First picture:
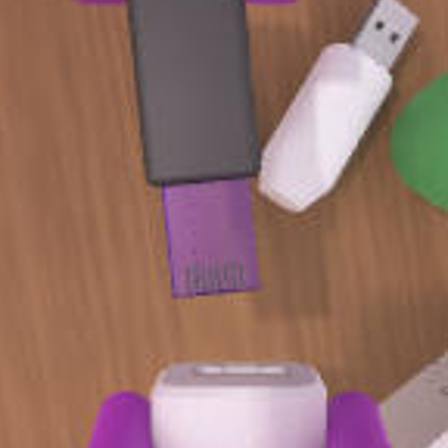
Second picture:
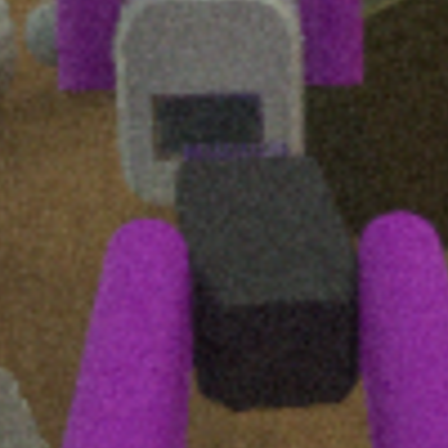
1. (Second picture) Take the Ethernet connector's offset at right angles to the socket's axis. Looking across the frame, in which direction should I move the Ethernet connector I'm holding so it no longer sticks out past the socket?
To the left.
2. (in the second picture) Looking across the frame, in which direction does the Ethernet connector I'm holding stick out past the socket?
To the right.
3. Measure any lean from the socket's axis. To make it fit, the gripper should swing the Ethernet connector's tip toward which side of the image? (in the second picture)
Right
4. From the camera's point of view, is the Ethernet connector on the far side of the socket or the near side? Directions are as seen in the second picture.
The far side
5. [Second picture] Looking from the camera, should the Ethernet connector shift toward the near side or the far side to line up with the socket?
Near side
